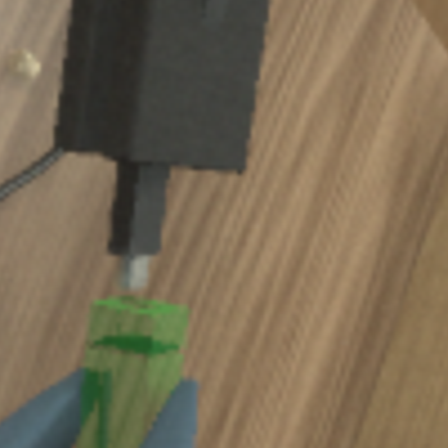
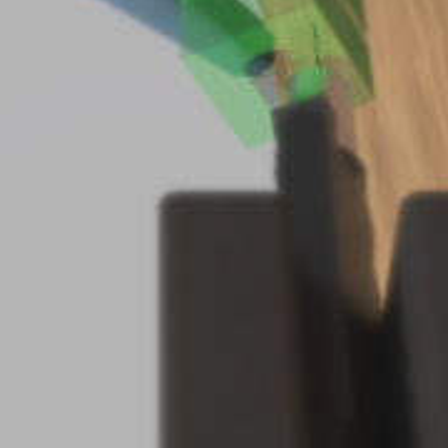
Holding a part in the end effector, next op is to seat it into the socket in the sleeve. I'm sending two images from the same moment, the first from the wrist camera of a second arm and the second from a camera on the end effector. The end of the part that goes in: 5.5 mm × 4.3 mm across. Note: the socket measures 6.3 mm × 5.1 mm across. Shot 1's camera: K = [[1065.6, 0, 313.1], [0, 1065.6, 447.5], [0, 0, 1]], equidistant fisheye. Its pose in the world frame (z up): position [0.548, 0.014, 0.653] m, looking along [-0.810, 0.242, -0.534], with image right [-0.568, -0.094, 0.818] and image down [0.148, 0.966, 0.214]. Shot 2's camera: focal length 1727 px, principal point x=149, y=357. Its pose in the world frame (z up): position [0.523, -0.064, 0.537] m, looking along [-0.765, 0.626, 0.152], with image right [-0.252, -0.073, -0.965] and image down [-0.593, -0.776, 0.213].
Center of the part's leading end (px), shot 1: x=129, y=286
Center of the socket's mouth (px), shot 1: x=140, y=305
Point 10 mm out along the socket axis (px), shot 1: x=148, y=239
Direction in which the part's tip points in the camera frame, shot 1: [-0.15, 0.95, 0.29]
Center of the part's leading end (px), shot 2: x=315, y=93
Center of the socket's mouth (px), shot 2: x=279, y=80
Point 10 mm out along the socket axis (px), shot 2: x=286, y=175
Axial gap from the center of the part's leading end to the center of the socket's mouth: 2 mm
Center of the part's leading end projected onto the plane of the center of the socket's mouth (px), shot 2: x=313, y=72
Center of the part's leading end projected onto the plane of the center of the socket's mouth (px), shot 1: x=127, y=301

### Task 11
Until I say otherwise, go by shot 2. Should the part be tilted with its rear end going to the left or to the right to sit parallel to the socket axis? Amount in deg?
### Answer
0.3° right

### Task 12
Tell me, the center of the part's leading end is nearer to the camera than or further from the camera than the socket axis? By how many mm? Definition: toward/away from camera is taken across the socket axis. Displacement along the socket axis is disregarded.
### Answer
0 mm

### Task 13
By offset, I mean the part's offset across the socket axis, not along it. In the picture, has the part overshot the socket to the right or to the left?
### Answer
It has overshot to the right.

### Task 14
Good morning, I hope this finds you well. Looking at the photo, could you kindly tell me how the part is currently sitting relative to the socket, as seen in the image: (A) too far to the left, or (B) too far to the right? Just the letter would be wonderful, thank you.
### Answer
B

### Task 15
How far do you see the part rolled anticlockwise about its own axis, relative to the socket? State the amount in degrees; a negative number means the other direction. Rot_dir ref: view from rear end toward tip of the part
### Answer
-3.3
